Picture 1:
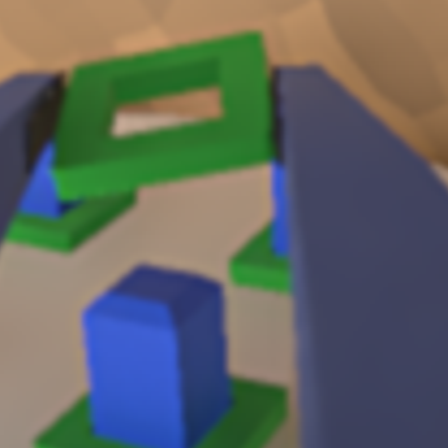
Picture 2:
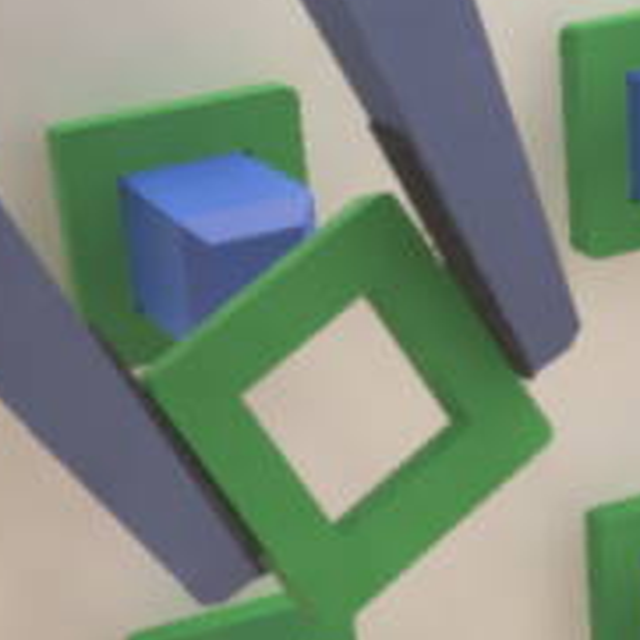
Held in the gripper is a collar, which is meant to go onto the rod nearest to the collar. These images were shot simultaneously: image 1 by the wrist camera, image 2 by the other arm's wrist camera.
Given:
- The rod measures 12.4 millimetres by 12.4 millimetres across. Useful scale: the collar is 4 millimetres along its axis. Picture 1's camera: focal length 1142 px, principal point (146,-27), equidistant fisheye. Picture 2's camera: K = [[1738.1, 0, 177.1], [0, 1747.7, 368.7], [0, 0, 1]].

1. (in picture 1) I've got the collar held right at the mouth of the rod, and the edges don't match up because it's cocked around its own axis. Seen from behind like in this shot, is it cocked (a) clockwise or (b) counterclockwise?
b
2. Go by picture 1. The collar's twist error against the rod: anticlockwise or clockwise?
The twist error is anticlockwise.
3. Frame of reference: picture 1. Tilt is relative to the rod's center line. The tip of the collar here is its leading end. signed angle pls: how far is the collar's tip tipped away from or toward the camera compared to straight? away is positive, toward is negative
+11°
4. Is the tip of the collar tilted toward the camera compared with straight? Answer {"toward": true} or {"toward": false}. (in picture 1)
{"toward": false}
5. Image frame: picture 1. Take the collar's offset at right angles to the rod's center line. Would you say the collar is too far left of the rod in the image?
No
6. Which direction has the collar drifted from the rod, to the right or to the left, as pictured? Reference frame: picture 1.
It has drifted to the right.
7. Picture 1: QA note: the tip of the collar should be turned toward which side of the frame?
Left
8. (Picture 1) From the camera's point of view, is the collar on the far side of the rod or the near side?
The far side
